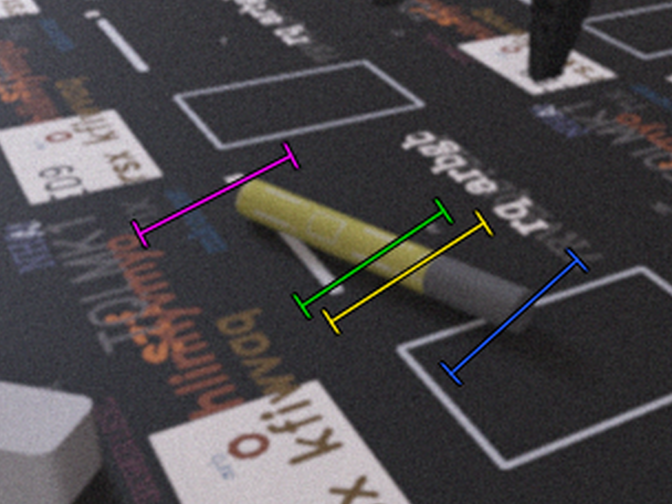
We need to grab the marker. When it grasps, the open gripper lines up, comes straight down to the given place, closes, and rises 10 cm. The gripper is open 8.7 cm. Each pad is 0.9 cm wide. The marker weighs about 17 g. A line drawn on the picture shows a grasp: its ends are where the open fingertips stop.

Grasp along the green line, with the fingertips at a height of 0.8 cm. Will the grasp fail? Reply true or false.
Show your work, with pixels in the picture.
Open fingertips: (301, 306) and (443, 210)
Way in: clear.
The fingers overlap it by 0.8 cm from their tips.
Width at the pads: 1.5 cm
Once gripped, the pads press on it about 5° from head-on.
Weight: about 17 g
Center of mass: (376, 250), 0.2 cm horizontally from the middle of where it's gripped
The pads can hold that.
Answer: false
